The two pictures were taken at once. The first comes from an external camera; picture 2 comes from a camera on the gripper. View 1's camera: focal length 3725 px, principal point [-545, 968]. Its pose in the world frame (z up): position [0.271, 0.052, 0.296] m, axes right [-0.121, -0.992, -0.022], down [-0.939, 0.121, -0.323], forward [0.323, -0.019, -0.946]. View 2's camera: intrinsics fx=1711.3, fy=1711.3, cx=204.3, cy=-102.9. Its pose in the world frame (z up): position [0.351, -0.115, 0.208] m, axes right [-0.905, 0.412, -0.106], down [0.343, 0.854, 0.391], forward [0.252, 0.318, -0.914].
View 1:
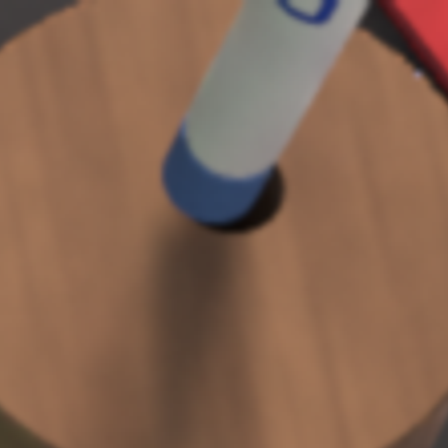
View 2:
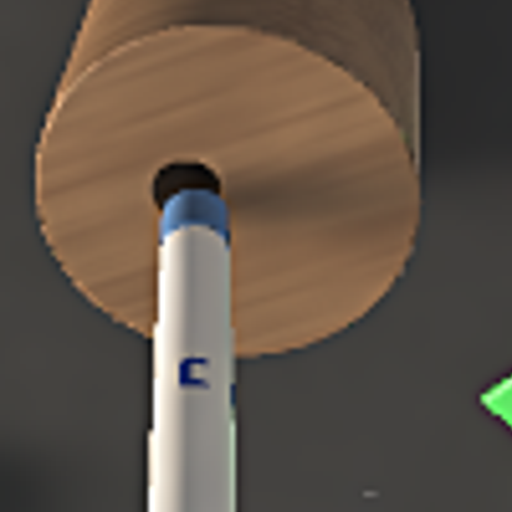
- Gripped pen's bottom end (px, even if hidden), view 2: [195, 214]
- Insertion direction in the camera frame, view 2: [0.11, -0.39, 0.91]
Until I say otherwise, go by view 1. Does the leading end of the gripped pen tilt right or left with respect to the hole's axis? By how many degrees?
Left, 5°
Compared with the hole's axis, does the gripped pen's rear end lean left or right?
Right
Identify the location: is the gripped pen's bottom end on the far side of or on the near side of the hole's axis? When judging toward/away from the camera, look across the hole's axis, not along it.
Near side
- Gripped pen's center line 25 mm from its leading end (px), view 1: [285, 38]
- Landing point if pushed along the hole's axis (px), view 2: [197, 205]
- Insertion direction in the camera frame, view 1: [0.02, 0.32, 0.95]
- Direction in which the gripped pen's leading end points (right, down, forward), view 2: [0.00, -0.32, 0.95]
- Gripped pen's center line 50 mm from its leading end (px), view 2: [192, 490]
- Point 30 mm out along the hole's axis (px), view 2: [153, 352]
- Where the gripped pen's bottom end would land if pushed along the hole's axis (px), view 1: [203, 193]
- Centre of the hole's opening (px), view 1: [230, 186]
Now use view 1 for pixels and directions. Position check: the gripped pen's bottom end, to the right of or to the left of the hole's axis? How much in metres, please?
Left, 0.0018 m
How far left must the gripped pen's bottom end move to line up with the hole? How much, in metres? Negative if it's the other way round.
-0.0018
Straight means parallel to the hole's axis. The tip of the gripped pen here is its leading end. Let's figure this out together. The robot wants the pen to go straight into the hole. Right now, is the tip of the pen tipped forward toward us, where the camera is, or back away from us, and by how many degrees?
Back away from us, 6 degrees.
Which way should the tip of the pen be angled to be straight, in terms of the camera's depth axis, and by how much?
Toward the camera, 6°
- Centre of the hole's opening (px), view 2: [187, 191]
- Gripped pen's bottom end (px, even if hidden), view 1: [207, 181]
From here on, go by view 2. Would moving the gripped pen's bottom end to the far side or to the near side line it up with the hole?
Near side
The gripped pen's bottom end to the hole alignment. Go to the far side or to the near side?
Near side
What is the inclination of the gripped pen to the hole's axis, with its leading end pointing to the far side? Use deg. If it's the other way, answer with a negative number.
6
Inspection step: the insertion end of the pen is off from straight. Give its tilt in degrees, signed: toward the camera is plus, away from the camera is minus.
-6°
